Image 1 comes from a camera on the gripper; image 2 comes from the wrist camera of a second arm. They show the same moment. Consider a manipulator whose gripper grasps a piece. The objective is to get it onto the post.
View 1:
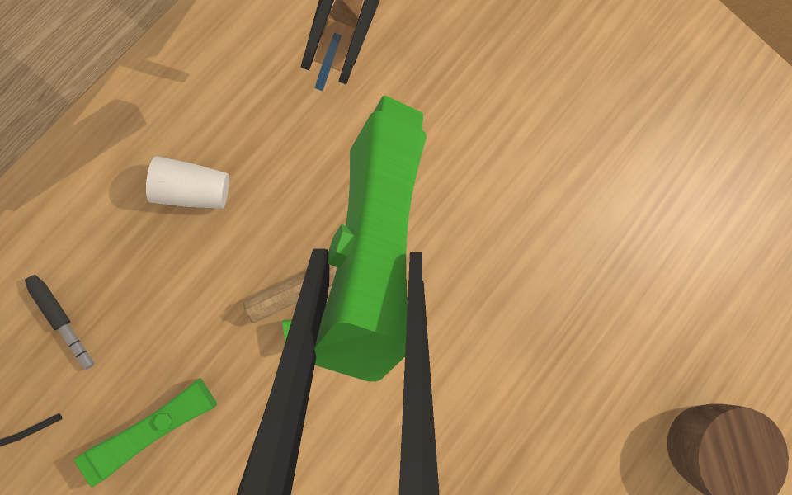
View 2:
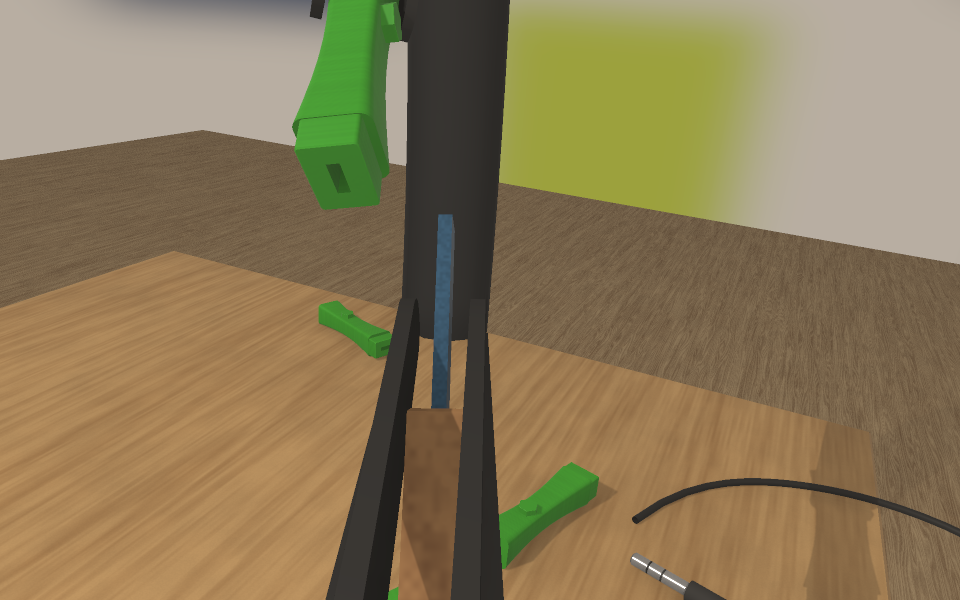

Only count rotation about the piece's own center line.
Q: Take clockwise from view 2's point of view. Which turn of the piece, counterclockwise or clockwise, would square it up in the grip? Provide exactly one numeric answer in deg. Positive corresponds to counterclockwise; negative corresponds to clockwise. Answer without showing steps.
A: -26.4

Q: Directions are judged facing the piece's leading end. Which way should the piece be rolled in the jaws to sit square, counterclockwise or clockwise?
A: clockwise

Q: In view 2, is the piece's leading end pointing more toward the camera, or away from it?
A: toward
